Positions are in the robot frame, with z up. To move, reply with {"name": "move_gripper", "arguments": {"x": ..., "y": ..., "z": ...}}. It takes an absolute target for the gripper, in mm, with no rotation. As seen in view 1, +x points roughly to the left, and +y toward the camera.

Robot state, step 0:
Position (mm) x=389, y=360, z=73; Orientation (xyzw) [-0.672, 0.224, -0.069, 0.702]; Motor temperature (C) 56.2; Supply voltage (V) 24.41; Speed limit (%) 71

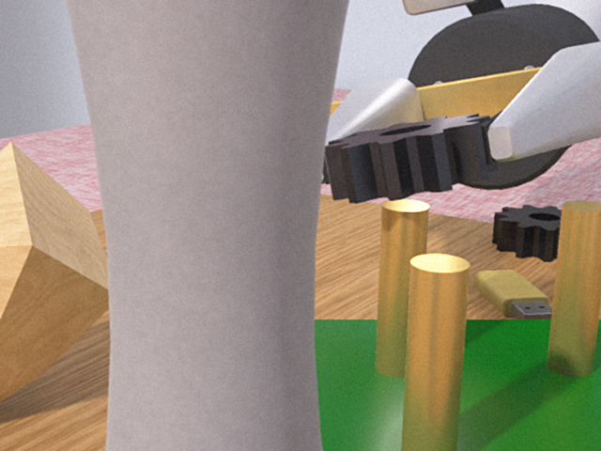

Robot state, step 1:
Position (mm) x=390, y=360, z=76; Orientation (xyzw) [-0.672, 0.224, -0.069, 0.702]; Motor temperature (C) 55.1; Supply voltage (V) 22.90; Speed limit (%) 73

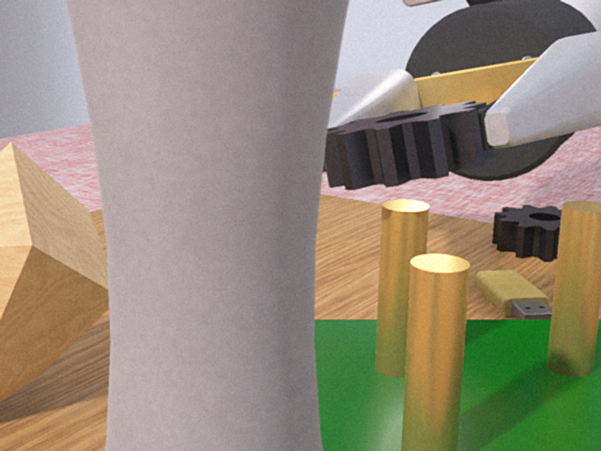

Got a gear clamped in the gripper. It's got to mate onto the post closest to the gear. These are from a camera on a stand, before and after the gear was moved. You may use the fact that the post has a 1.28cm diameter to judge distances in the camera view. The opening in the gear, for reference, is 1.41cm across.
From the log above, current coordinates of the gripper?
x=390, y=360, z=76
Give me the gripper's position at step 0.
x=389, y=360, z=73
